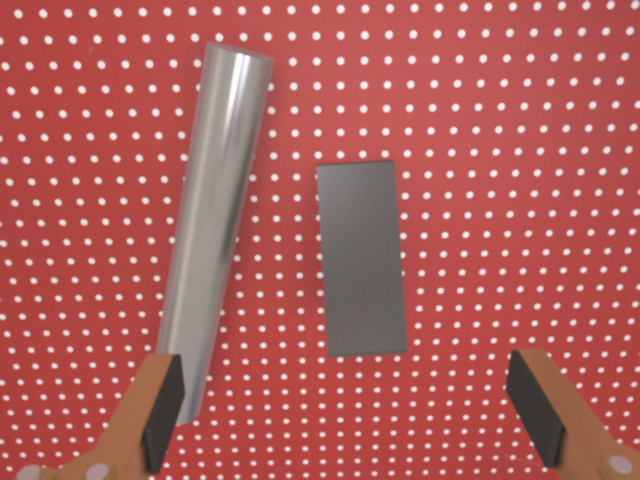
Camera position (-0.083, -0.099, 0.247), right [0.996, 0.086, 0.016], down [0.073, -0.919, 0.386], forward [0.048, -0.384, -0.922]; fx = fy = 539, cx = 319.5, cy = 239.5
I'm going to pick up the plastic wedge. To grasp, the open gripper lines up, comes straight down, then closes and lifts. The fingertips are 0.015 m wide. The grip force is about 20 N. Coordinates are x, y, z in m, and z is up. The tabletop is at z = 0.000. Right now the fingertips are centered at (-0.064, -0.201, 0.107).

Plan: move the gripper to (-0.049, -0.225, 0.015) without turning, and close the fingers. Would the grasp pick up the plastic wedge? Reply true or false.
true
